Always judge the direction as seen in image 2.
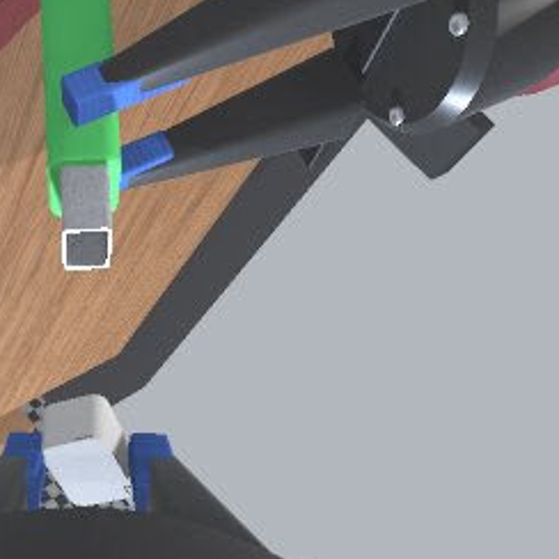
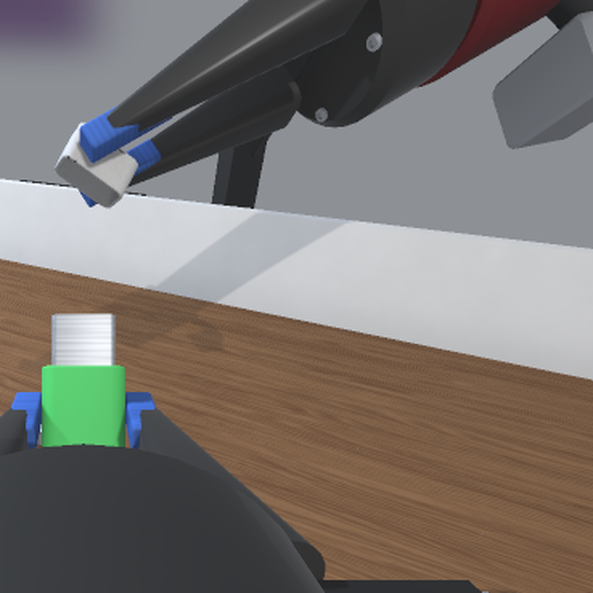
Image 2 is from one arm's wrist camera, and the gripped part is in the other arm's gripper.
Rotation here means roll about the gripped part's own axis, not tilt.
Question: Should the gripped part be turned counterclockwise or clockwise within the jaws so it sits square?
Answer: counterclockwise
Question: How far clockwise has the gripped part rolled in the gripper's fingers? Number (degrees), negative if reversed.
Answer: 20.7
